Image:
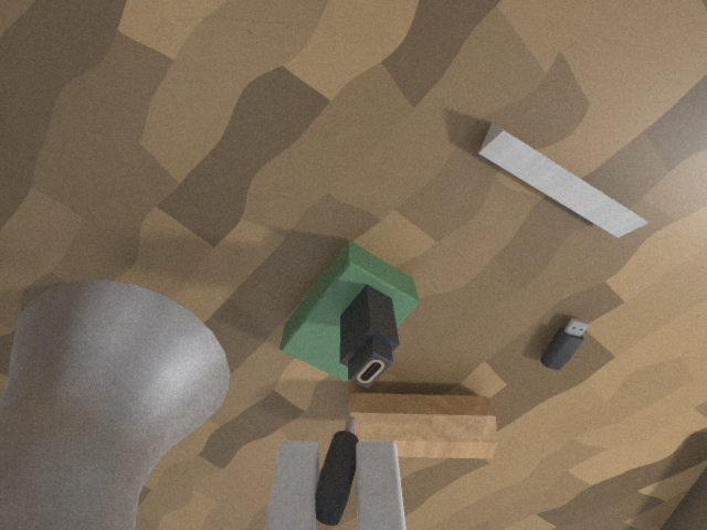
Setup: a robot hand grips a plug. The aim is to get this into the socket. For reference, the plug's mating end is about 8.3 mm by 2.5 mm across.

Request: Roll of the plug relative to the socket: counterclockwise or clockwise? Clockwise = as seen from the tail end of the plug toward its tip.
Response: counterclockwise

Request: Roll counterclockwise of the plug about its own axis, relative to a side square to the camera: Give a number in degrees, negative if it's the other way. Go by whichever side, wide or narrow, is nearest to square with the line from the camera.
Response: +12

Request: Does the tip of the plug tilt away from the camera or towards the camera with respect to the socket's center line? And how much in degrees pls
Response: away, 9 deg

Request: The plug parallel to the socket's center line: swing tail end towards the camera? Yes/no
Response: no

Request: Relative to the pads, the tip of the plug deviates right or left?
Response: right

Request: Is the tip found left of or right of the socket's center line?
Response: left

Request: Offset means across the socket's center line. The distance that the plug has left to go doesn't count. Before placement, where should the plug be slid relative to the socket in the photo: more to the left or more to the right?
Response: It should be slid more to the right.

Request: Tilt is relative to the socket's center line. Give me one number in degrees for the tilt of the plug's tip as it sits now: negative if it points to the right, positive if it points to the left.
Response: -13°

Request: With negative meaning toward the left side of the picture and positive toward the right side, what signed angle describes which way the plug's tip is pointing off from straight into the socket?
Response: +13°

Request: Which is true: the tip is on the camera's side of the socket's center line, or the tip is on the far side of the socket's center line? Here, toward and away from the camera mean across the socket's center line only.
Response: far side

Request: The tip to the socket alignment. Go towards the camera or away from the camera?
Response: towards
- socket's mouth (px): (370, 371)
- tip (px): (351, 427)
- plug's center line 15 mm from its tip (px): (339, 470)
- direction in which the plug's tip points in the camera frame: [0.22, -0.35, 0.91]

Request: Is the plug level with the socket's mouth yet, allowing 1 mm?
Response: no
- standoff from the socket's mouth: 15.8 mm
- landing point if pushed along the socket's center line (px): (351, 385)
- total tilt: 16 deg
